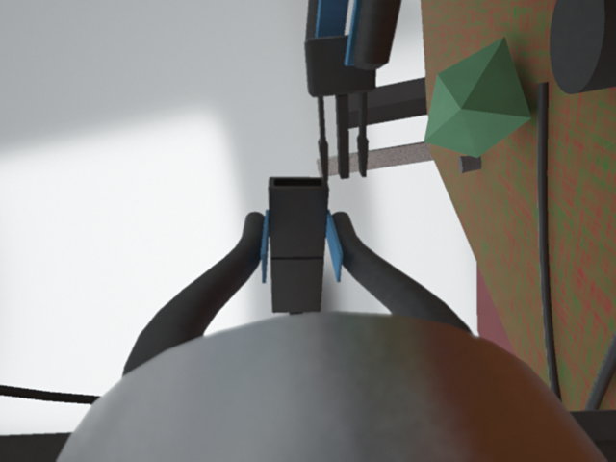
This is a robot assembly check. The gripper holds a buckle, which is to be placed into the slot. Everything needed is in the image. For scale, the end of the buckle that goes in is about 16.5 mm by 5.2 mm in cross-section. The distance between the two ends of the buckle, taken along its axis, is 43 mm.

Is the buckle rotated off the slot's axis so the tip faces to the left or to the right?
Right
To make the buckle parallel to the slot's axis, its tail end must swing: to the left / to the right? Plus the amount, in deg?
Right, 6.4°
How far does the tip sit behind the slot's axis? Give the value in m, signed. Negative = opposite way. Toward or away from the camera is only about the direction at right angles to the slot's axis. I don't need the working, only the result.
0.002
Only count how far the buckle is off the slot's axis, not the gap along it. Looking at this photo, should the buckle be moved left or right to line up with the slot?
It should be moved left.
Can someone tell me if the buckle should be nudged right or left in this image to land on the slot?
It should be nudged left.
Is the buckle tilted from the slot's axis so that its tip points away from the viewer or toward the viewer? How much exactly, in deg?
Toward, 1.0°
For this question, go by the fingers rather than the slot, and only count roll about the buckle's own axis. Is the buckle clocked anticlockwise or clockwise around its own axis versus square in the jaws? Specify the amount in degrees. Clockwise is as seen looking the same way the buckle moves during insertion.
Clockwise, 28.2°
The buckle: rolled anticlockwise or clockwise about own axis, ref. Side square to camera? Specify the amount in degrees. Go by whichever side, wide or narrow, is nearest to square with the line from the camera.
Anticlockwise, 9.4°
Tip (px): (343, 176)
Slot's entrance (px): (298, 182)
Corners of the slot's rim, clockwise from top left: (274, 178), (321, 178), (323, 186), (273, 186)
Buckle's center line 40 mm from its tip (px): (340, 49)
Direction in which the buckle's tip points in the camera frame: [0.08, 0.84, 0.53]
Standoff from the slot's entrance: 0.002 m
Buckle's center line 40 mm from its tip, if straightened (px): (355, 49)
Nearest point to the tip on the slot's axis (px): (298, 176)
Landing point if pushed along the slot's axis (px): (343, 182)
